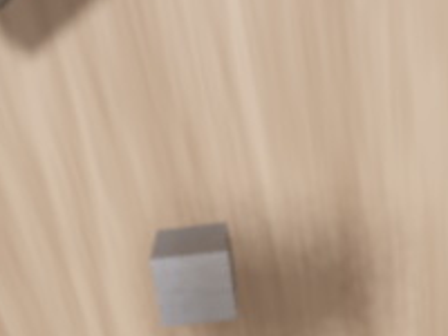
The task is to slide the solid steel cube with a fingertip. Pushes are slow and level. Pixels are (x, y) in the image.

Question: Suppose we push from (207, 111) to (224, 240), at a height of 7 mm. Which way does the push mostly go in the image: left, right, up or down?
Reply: down

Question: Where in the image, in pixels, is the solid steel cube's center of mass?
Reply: (195, 273)

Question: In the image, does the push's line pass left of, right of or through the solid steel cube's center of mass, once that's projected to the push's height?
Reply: Right of it

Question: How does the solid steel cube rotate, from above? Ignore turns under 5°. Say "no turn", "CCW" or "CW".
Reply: CW
